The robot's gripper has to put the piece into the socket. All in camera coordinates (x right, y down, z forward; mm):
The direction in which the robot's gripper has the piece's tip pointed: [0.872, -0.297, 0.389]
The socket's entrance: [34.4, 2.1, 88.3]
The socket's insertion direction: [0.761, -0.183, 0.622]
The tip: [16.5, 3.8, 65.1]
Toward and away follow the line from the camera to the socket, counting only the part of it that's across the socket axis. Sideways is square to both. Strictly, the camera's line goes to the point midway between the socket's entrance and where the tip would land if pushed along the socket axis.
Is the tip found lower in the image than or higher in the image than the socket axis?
higher
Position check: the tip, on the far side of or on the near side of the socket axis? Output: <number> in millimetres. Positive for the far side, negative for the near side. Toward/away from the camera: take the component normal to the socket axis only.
-7.4
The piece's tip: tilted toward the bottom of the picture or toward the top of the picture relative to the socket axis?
up
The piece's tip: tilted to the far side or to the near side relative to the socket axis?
near side
